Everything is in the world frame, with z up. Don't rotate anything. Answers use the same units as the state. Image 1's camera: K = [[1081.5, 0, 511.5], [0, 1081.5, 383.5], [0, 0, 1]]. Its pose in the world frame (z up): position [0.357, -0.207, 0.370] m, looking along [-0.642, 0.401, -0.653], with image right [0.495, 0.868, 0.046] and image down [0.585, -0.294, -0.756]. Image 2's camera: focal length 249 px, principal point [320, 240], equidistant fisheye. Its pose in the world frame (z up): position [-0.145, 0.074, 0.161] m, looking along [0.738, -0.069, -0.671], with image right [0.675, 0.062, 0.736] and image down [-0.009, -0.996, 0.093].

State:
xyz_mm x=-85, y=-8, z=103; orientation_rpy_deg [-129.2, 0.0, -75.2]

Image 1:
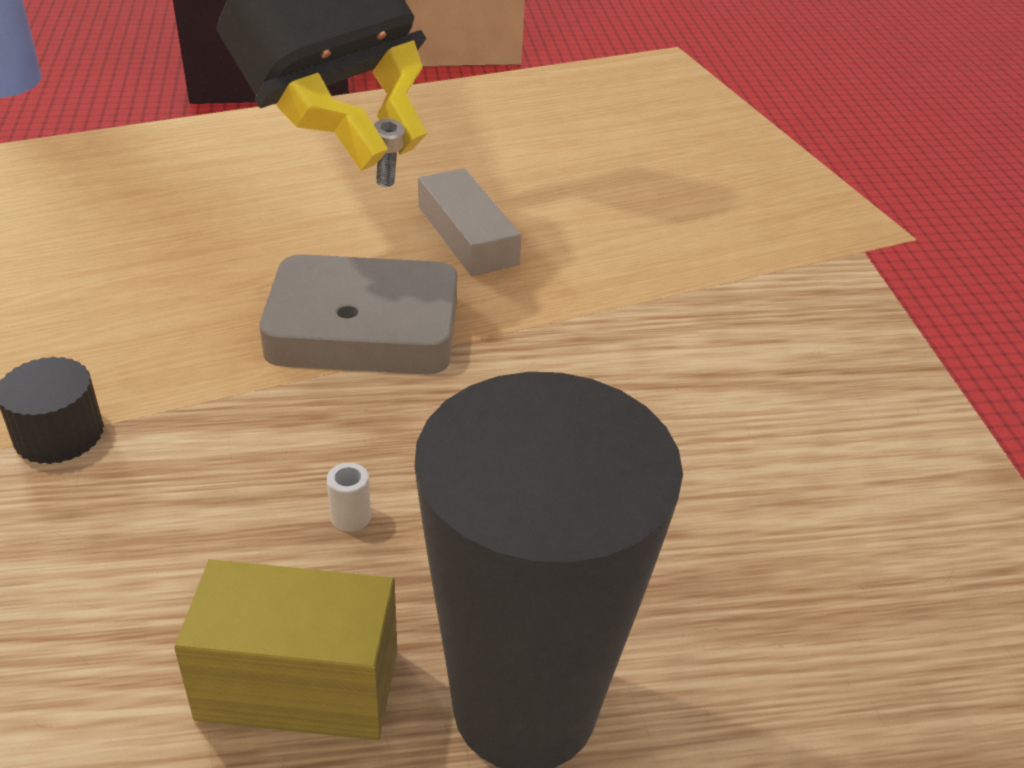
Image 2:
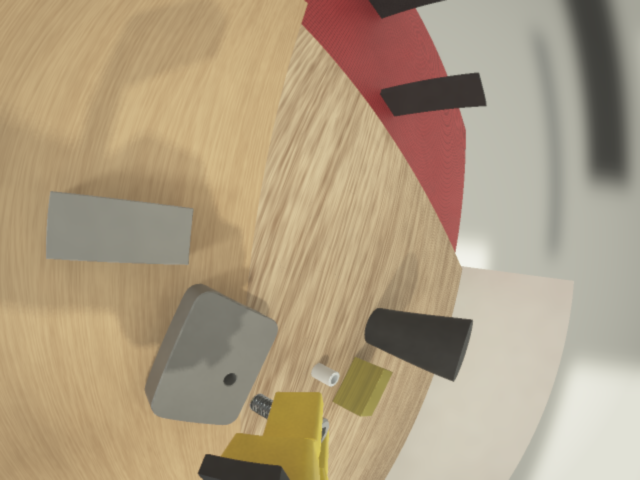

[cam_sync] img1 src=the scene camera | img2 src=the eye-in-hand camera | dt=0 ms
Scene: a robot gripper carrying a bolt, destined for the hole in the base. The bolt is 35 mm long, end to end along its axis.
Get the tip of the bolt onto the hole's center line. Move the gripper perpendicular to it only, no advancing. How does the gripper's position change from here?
x=18, y=-32, z=0
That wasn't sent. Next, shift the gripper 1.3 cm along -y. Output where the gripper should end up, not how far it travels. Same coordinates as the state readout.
x=-85, y=-21, z=103
